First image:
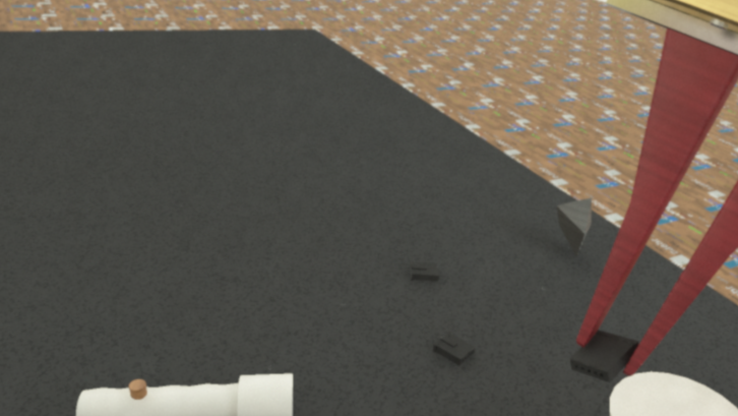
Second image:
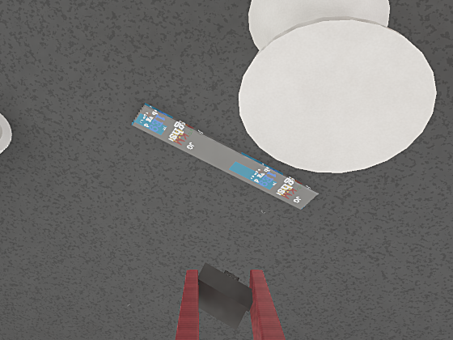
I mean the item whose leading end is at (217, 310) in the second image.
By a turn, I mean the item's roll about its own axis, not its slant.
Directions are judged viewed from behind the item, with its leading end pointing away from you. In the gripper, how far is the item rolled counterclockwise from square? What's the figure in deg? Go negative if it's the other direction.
-27.9
